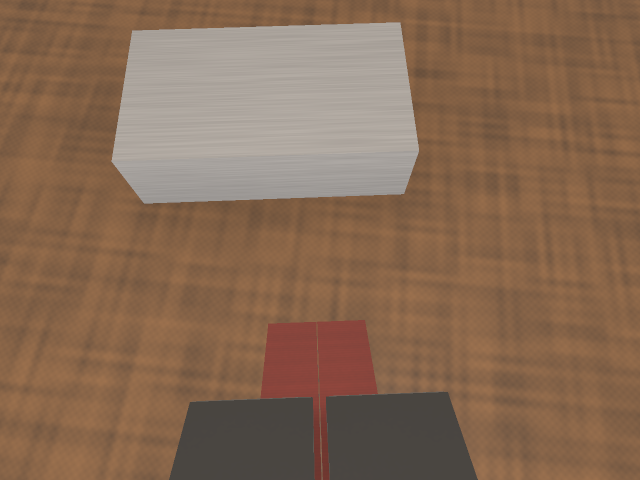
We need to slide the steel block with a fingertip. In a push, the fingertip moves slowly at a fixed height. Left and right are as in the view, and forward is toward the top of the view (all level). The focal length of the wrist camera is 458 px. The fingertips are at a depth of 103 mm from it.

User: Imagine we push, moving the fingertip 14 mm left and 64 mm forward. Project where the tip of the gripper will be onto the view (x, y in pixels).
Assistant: (268, 111)

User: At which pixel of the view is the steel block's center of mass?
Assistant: (270, 113)

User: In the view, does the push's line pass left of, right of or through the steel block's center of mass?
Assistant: Through it

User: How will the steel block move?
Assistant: It slides along with almost no turn.

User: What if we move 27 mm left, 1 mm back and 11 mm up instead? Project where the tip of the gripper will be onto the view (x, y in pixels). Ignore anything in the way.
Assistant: (185, 335)

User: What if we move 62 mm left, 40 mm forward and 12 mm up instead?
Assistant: (53, 162)
